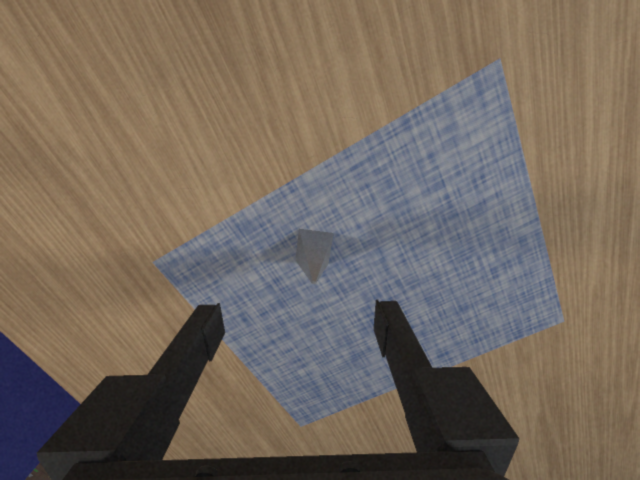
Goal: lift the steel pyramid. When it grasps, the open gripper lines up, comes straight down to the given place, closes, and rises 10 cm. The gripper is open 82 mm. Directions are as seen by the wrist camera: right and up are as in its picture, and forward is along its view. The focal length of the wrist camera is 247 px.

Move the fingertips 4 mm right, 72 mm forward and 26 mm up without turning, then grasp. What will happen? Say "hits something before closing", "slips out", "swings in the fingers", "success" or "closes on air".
success
